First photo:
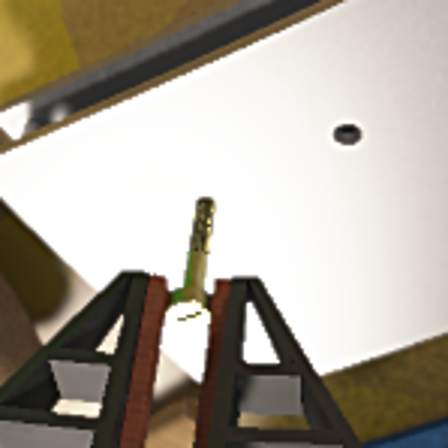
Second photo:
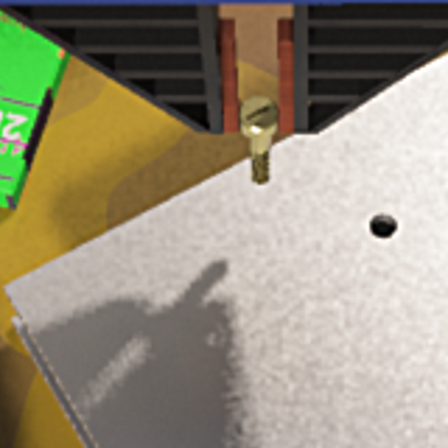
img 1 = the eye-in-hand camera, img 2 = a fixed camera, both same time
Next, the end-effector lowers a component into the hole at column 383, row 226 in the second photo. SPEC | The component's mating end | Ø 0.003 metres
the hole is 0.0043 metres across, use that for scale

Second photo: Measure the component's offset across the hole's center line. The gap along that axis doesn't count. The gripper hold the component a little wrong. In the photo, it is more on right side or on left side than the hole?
Left side
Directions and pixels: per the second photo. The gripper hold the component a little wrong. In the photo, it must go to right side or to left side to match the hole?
Right side
